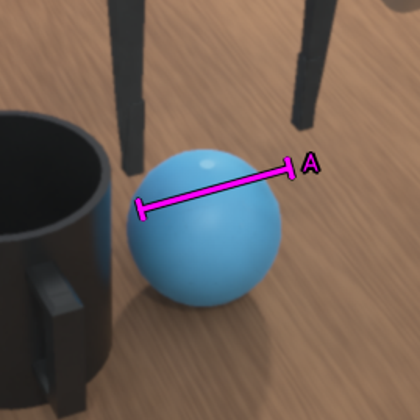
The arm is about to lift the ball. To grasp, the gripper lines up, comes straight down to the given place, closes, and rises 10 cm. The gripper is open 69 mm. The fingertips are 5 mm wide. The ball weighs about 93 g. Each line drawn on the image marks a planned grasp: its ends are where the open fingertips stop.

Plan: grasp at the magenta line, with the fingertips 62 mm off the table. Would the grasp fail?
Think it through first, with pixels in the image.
Open fingertips: (140, 209) and (289, 168)
Way in: clear.
The fingers overlap it by 3 mm from their tips.
They meet a corner or a slope.
That's too steep for friction to hold.
Answer: Yes.
